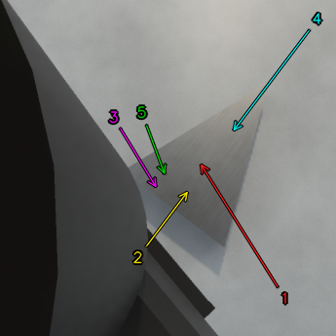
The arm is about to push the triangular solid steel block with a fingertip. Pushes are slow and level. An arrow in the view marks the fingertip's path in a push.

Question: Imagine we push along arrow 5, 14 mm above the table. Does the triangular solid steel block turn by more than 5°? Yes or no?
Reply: Yes
